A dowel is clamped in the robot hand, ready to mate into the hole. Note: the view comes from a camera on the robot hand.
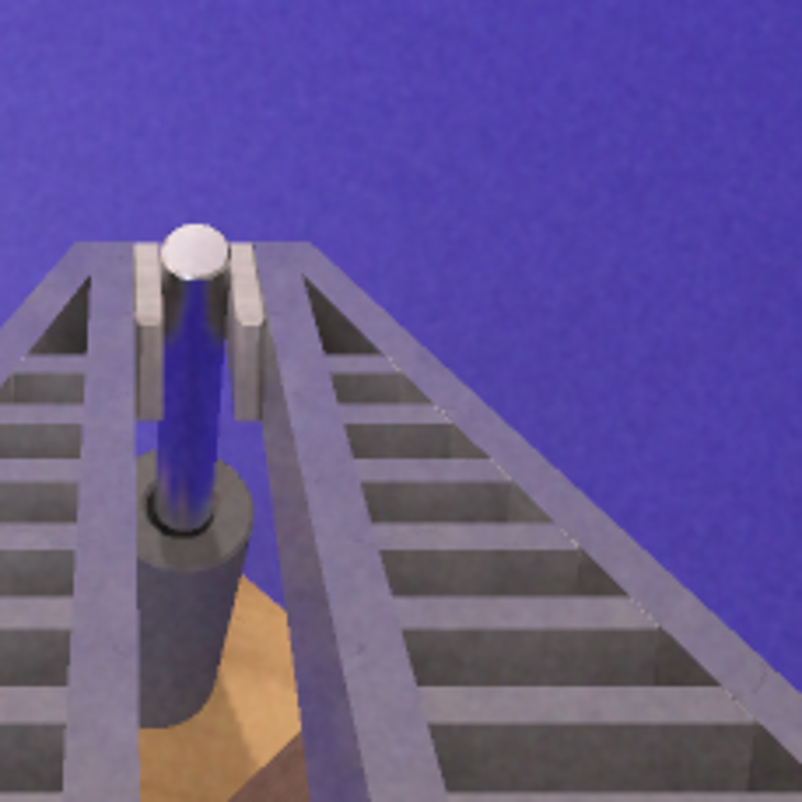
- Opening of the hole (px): (181, 505)
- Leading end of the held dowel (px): (184, 506)
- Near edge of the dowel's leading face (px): (179, 531)
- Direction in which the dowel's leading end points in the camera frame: [0.00, 0.56, 0.83]
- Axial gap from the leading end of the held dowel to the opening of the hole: 2.4 mm
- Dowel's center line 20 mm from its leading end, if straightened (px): (210, 371)
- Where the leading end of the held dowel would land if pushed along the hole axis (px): (181, 520)
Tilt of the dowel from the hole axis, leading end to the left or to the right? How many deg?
4 degrees right
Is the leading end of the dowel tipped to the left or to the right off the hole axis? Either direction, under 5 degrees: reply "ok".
ok
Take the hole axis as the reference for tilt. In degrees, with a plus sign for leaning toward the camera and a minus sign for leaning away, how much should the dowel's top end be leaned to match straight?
-6°
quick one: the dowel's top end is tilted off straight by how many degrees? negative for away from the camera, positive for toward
+6°
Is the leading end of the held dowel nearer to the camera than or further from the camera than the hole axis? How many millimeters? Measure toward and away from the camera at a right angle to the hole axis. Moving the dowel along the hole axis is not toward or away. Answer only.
1.6 mm nearer
